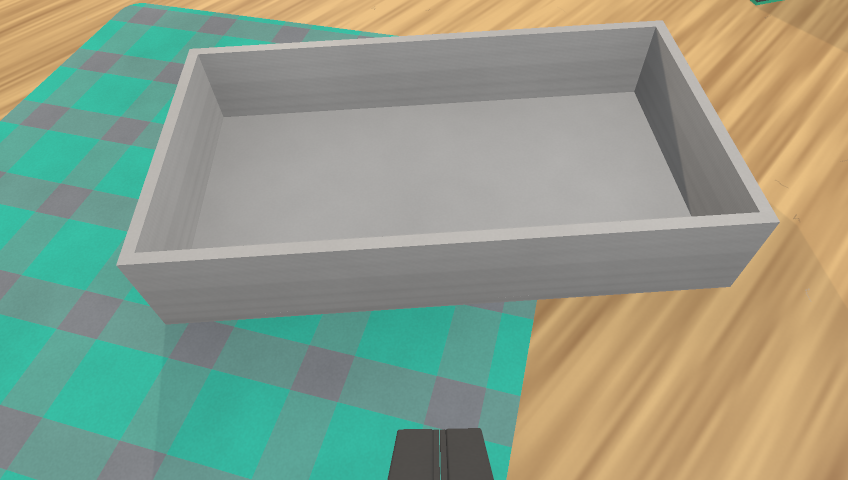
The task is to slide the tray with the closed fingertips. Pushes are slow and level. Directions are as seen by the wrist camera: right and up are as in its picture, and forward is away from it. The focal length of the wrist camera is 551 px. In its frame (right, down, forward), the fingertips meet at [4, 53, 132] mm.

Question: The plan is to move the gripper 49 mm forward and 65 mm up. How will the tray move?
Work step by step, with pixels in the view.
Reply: The push goes from [440, 461] to [435, 203].
In the view, it goes mostly up.
The center of mass is at [437, 170]. Projected to the push's height, it's at [437, 149].
The push's line passes through the center of mass.
Pushing up, through the center of mass, slides it with almost no turn.
Answer: It slides along with almost no turn.

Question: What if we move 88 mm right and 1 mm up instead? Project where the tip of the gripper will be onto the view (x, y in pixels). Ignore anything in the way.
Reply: [807, 457]

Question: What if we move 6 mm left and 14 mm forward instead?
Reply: [416, 439]
